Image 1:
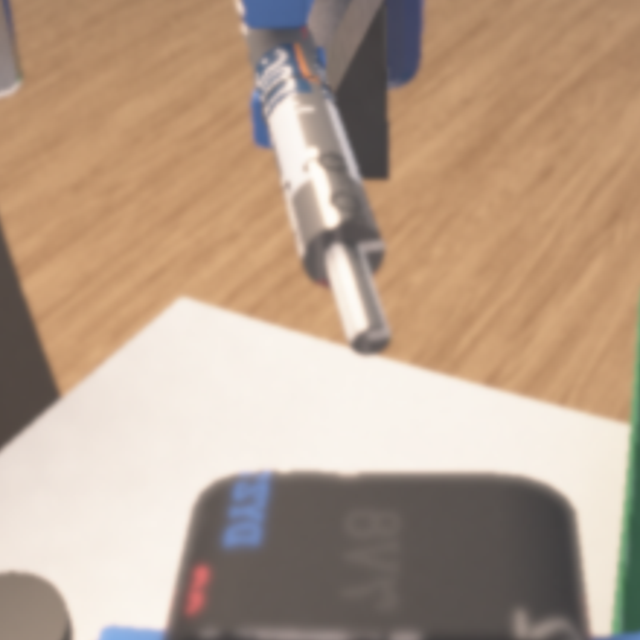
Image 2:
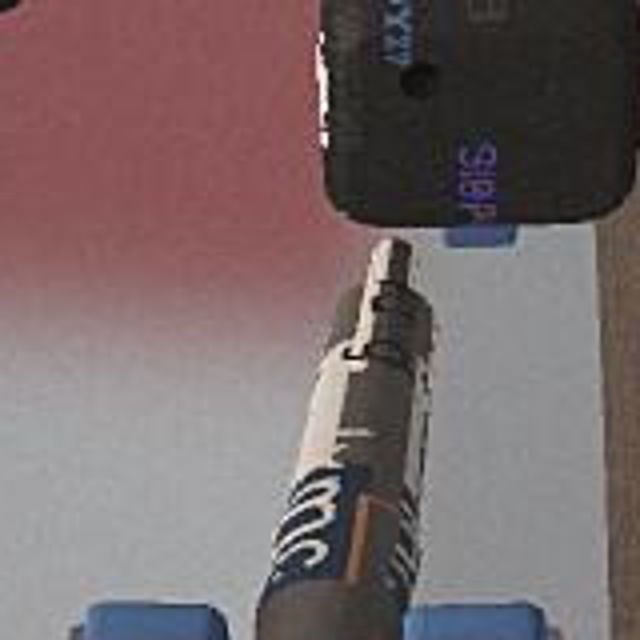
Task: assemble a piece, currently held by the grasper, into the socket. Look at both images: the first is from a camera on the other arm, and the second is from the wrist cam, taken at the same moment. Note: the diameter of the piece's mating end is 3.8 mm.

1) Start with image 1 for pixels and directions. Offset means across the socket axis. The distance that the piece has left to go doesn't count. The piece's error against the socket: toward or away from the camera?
Toward

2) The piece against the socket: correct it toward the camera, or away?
away

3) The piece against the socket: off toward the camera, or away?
toward the camera

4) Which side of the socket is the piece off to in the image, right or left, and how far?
Right, 3.7 mm

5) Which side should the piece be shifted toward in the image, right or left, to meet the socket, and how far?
Left, 3.7 mm

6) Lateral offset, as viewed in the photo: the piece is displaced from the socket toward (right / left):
Right

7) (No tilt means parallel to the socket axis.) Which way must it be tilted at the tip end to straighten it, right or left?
left

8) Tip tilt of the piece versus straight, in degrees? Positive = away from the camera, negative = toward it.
+2°
